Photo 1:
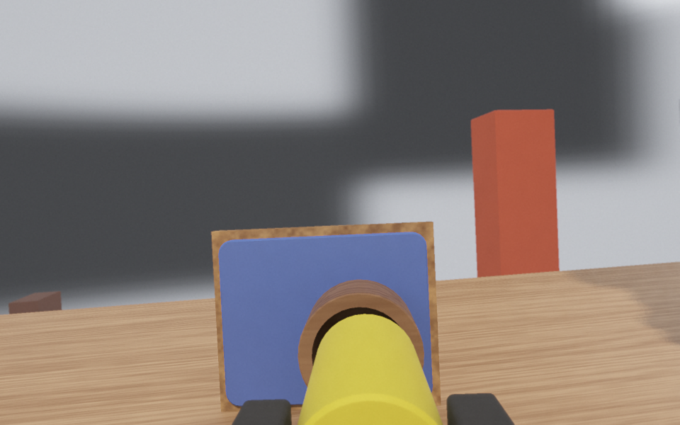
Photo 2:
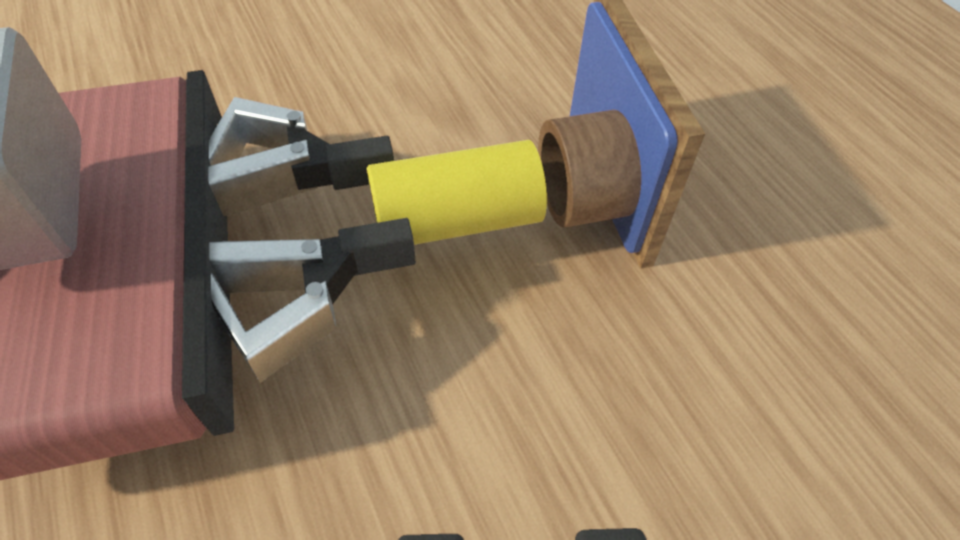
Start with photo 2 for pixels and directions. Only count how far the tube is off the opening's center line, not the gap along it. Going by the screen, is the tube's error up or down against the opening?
The error is down on the screen.
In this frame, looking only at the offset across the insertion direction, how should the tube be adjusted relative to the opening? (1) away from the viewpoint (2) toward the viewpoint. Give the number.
1
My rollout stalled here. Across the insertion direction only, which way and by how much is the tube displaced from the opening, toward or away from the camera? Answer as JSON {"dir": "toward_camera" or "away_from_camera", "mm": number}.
{"dir": "toward_camera", "mm": 1.0}
